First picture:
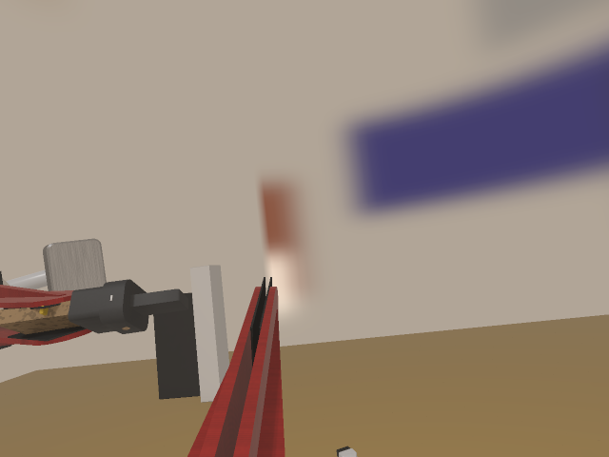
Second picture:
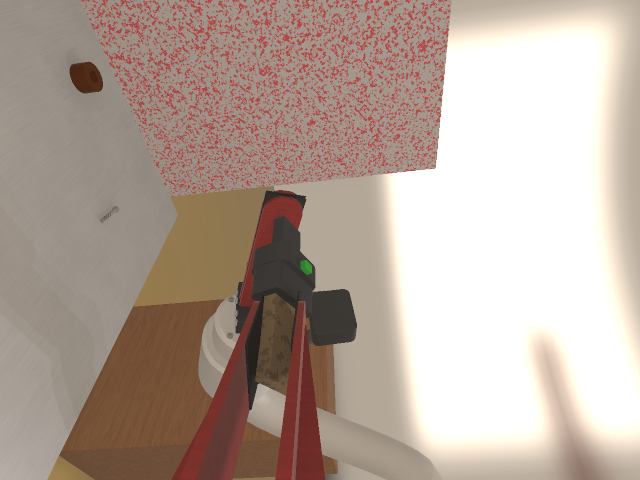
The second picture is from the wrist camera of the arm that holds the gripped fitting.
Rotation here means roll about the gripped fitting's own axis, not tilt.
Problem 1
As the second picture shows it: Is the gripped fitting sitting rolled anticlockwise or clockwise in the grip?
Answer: Anticlockwise
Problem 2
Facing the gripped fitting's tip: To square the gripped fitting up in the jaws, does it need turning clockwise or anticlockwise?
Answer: Anticlockwise
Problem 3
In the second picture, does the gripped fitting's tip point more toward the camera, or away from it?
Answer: Away
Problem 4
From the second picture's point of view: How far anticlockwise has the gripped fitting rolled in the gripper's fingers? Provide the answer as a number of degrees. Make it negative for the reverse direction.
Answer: 29
